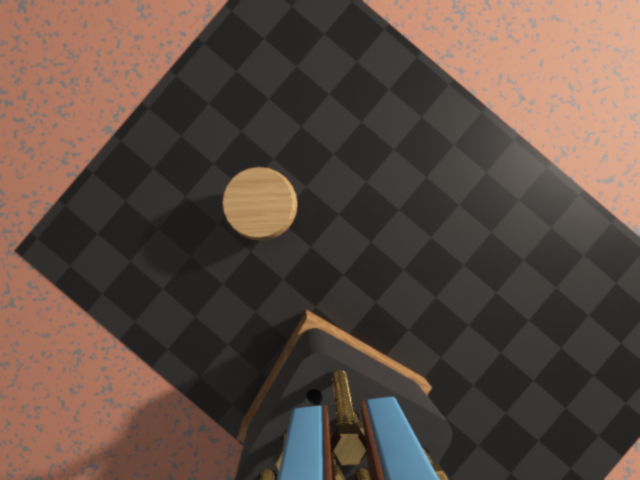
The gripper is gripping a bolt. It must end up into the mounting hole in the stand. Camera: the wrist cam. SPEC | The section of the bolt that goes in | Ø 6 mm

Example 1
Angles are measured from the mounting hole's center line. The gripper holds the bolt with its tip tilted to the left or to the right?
The tip is tilted to the right.
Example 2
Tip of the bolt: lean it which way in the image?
Left
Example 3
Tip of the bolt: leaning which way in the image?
Right
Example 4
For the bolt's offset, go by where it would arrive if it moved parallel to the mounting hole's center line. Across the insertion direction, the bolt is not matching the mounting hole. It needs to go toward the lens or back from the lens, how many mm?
Back from the lens, 7.7 mm.
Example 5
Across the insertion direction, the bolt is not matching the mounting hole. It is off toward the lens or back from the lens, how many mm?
Toward the lens, 7.7 mm.
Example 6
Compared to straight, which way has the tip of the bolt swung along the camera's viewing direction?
Toward the camera
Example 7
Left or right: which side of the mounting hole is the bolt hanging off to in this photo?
right
